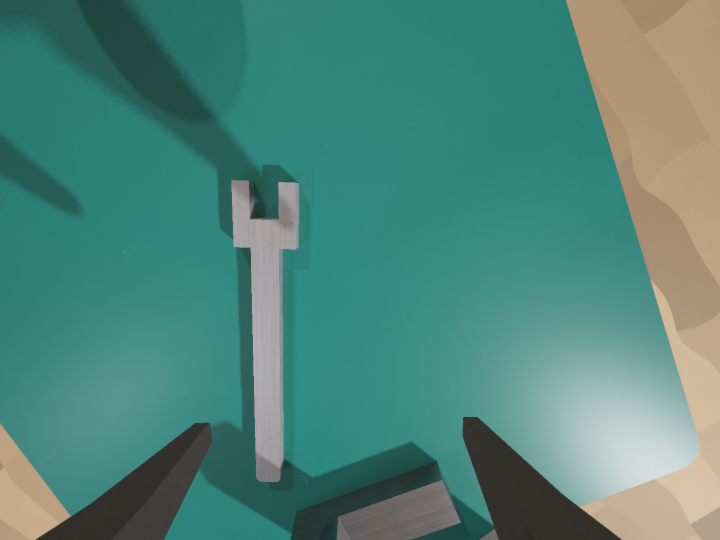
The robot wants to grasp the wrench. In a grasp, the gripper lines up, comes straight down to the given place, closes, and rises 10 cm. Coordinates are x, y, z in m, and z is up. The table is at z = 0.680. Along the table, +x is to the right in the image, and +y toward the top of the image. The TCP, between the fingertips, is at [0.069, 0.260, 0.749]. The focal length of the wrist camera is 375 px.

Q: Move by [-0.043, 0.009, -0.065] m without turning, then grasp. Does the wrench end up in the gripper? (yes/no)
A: yes

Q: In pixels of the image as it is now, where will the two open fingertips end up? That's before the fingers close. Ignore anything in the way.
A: [173, 333] and [343, 329]

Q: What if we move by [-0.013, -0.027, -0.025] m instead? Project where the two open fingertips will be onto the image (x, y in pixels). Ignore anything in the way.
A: [208, 451] and [411, 447]

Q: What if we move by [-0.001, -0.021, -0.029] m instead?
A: [238, 431] and [438, 427]

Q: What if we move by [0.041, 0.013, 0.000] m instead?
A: [330, 395] and [589, 390]

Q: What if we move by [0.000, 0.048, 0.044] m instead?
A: [103, 356] and [536, 346]

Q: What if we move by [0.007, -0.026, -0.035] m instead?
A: [261, 431] and [453, 427]

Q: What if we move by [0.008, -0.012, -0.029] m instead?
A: [259, 412] and [462, 408]

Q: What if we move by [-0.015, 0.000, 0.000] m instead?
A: [166, 431] and [418, 425]
